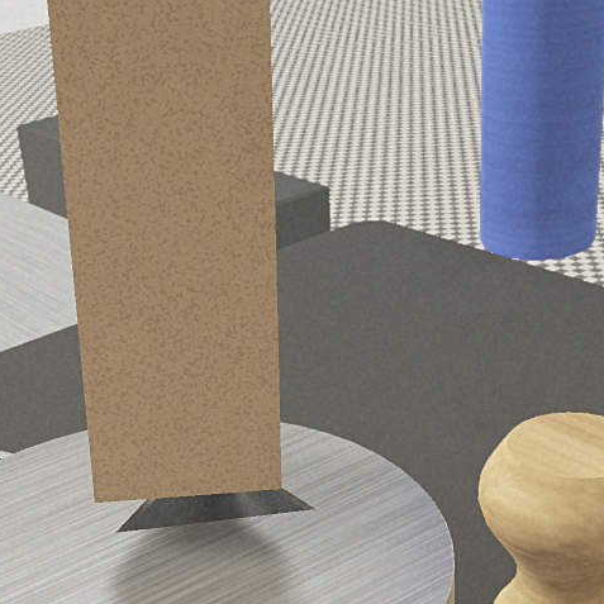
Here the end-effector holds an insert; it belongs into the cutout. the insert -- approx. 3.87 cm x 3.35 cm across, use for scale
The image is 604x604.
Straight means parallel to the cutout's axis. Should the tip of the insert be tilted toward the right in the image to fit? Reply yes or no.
yes
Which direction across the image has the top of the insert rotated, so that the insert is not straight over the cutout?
Right
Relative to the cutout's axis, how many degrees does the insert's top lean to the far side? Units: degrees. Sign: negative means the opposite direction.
4
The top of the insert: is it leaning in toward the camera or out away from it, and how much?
Out away from the camera, 4 degrees
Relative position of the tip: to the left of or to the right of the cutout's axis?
Left
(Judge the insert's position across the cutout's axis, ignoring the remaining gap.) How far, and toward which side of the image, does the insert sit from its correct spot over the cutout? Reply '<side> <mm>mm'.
left 5.2mm
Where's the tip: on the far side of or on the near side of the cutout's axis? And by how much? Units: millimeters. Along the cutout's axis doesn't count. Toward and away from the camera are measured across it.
4.9 mm to the near side
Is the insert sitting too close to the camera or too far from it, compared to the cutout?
Too close
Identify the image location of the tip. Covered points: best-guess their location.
[185, 472]
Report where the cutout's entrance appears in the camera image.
[211, 490]
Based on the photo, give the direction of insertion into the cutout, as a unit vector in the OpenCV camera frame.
[0.08, 0.87, 0.49]
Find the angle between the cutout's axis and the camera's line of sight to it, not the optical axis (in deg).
59
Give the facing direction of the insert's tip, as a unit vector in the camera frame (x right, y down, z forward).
[0.04, 0.91, 0.42]
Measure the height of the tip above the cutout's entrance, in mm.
8.4
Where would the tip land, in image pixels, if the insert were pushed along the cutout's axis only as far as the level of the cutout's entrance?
[189, 505]
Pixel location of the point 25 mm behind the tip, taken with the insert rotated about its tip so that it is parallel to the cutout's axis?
[173, 367]
